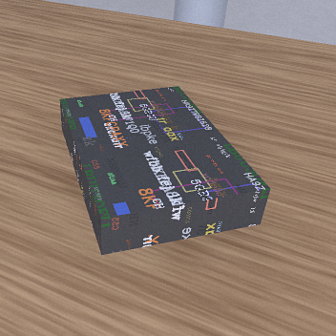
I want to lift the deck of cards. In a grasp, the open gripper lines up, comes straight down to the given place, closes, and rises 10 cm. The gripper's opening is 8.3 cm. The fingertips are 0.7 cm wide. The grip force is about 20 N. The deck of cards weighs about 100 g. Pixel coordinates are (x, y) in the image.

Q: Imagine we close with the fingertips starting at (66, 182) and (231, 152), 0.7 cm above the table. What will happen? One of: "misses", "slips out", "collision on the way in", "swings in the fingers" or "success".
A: success
